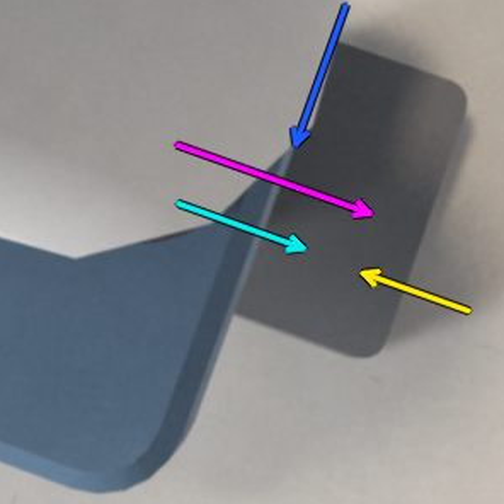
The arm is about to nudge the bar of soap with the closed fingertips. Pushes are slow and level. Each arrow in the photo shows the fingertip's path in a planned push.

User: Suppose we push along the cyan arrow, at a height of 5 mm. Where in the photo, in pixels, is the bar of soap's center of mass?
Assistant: [332, 199]

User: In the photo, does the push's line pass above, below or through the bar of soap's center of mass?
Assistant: Below it

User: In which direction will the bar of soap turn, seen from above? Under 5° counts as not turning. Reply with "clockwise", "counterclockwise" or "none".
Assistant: counterclockwise
